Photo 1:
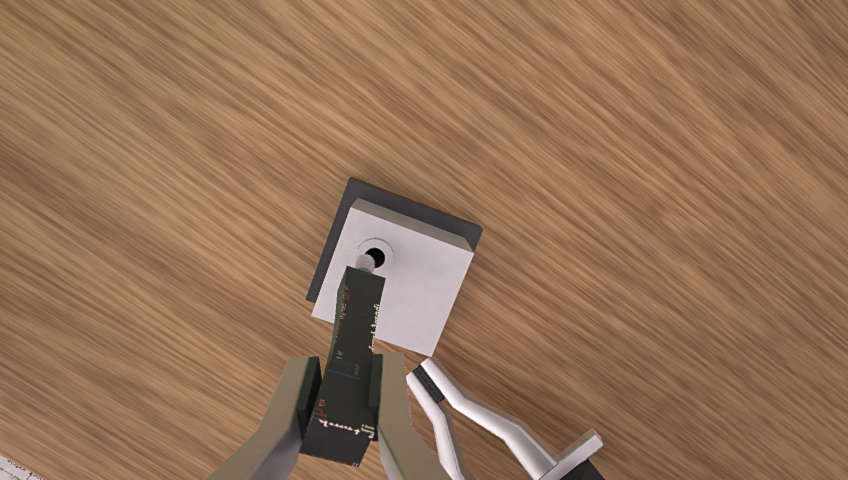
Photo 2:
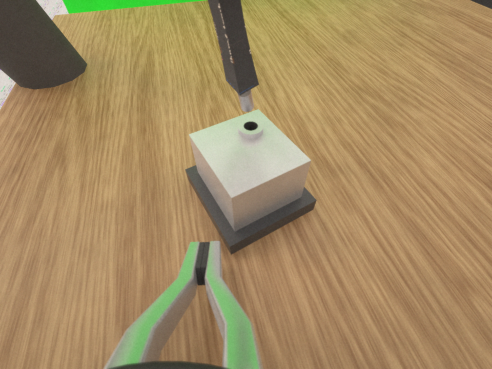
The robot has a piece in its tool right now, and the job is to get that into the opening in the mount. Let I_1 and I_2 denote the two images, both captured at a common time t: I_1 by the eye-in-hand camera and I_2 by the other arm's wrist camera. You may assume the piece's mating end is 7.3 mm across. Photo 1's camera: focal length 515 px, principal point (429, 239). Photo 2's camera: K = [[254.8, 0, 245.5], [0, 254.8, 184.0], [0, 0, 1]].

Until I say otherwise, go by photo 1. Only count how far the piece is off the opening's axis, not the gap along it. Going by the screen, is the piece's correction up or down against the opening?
The correction is down on the screen.
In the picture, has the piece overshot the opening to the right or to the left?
It has overshot to the left.
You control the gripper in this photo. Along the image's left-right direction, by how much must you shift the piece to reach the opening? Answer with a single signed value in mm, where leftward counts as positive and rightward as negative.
-3 mm
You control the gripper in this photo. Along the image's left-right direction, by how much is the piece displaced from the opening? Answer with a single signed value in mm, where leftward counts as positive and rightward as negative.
+3 mm
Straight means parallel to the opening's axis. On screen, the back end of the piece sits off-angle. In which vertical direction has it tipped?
Down
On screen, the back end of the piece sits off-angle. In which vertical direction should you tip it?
Up
